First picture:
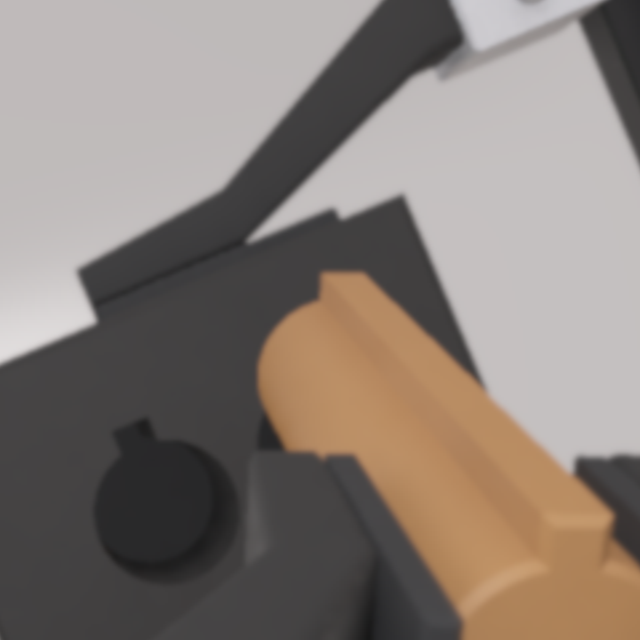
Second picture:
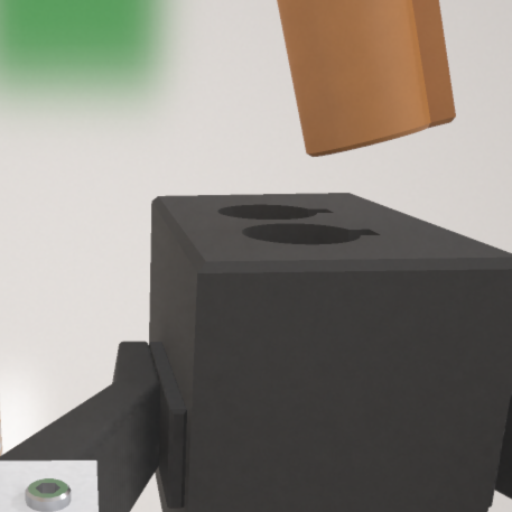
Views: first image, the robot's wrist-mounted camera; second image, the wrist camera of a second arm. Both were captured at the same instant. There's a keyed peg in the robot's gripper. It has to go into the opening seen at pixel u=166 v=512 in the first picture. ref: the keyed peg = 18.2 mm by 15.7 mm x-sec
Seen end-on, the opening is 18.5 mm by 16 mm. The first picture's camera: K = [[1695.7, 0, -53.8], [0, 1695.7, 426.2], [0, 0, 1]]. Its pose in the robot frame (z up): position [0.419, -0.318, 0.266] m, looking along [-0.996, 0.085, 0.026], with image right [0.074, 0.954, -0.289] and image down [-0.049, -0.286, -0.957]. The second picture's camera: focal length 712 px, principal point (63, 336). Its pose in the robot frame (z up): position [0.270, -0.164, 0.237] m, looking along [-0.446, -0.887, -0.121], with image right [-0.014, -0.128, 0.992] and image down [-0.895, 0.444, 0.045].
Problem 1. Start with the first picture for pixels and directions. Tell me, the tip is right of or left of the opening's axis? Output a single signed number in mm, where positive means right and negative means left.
16.0
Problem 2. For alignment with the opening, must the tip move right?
No
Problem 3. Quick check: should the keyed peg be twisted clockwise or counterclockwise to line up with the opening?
counterclockwise
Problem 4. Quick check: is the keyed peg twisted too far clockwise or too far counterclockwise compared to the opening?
clockwise
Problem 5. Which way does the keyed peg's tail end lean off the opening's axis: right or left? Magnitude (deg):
0°
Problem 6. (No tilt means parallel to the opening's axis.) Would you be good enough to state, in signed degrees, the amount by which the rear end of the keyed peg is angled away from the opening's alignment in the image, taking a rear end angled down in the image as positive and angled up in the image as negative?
+15°
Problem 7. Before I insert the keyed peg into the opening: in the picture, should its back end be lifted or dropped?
Lifted
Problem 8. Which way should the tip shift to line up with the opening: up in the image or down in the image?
Down
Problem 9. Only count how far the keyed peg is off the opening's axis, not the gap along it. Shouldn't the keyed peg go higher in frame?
No
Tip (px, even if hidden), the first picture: (334, 372)
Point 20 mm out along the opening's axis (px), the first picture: (183, 525)
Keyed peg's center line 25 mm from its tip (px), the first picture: (386, 442)
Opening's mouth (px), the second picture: (266, 211)
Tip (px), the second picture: (368, 142)
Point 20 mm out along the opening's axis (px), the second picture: (275, 84)
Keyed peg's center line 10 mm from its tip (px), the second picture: (354, 65)
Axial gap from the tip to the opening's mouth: 12.3 mm
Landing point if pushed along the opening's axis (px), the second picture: (357, 234)
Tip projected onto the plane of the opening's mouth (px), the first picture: (314, 374)
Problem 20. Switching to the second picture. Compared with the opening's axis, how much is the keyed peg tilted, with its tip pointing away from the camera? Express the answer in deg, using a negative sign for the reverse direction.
-1
